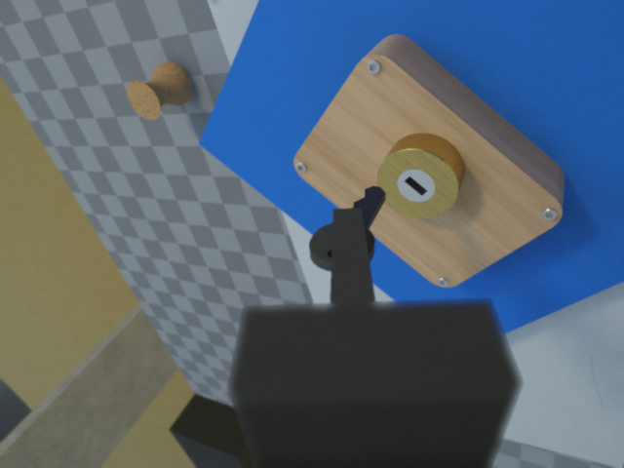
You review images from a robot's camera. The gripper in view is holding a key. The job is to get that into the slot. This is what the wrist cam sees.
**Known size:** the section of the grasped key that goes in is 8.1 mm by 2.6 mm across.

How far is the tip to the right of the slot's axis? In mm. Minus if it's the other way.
-11.4
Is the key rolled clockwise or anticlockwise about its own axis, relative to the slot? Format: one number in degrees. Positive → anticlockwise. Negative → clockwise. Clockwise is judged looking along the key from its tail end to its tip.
36
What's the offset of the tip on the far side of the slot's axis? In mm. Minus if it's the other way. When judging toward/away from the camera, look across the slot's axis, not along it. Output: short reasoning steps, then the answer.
Tip at (376, 189), slot at (415, 186)
Gap along the axis ≈ 20.9 mm
Pushed straight in, it lands at (395, 159)
Its miss has a component of 13.8 px nearer to the camera
Scale that way ≈ 2.29 px/mm
Offset = 13.8 / 2.29 = 6.0 mm
Answer: -6.0
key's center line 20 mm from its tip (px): (356, 223)
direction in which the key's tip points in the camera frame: [0.41, -0.58, 0.70]
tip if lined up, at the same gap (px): (399, 217)
